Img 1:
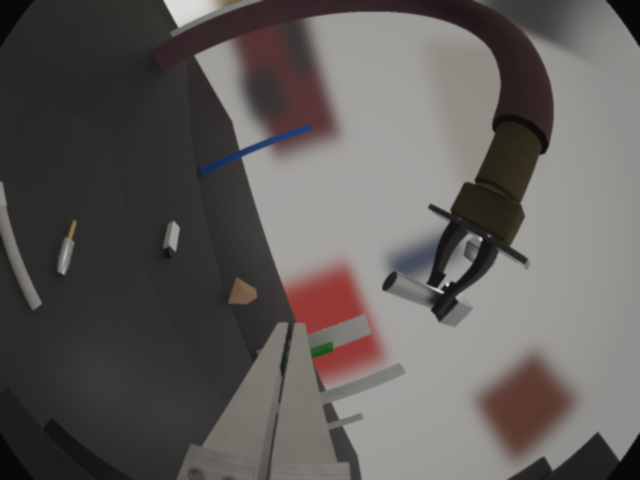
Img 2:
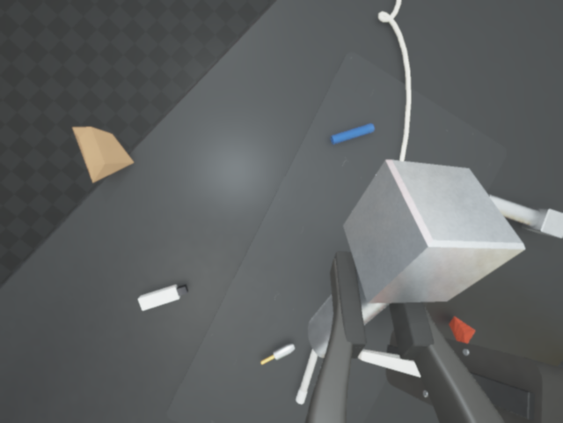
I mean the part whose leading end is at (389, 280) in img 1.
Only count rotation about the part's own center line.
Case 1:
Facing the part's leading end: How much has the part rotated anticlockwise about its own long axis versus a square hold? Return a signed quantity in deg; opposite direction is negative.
-9

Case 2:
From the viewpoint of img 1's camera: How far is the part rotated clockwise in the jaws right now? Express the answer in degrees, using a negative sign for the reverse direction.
9

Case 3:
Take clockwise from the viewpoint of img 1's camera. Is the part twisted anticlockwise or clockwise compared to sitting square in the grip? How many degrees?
Clockwise, 9°
